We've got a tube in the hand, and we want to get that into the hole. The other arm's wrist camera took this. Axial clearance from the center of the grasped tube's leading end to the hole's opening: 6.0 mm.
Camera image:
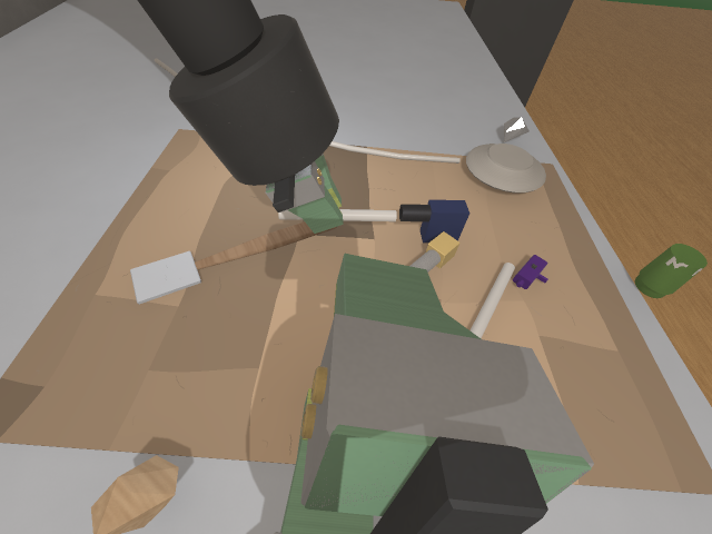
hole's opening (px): x=401, y=212
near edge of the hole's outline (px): x=402, y=212
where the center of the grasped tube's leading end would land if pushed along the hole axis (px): x=403, y=216
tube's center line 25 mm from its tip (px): x=361, y=215
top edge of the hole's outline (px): x=401, y=206
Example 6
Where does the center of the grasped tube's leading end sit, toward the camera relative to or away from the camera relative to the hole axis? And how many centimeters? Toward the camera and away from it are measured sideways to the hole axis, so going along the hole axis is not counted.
Hard to tell from this view: probably between 2.30 cm toward and 0.60 cm toward. I'd look again from closer, or from another side.
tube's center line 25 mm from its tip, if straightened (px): x=361, y=215
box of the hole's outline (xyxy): [399, 206, 402, 219]
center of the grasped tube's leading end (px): x=395, y=216
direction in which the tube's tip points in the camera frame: [1.00, 0.01, 0.09]
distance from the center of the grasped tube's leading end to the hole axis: 0.96 cm
